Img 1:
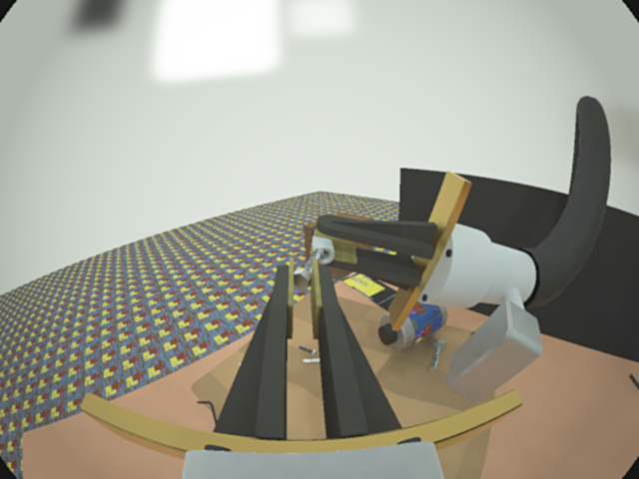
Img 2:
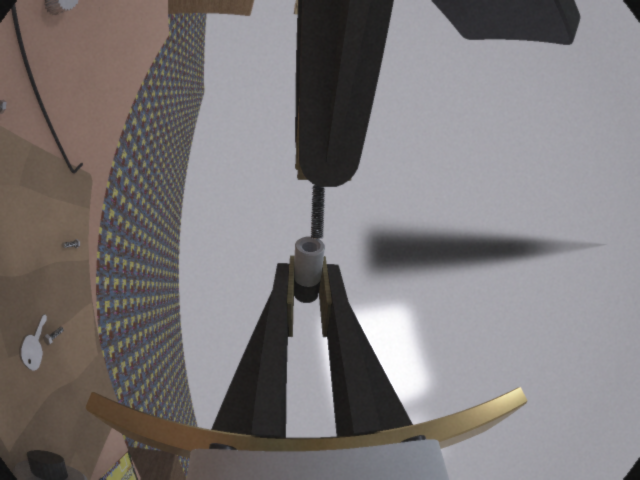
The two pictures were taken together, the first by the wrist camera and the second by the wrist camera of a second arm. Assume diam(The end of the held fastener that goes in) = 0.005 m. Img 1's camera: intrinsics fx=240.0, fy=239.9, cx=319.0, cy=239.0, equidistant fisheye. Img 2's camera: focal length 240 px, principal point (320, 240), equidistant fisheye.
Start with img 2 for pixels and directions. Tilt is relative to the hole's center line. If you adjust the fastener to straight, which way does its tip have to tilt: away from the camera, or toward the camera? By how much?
Away from the camera, 21 degrees
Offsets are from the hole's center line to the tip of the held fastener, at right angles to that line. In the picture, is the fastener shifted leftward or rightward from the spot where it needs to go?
It's shifted rightward.
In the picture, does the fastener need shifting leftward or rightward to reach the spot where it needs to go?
It needs shifting leftward.
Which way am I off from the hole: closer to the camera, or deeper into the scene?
Deeper into the scene.
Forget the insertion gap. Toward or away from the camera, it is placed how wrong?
Too far away from the camera
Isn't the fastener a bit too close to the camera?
No
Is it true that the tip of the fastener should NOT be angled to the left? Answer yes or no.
no
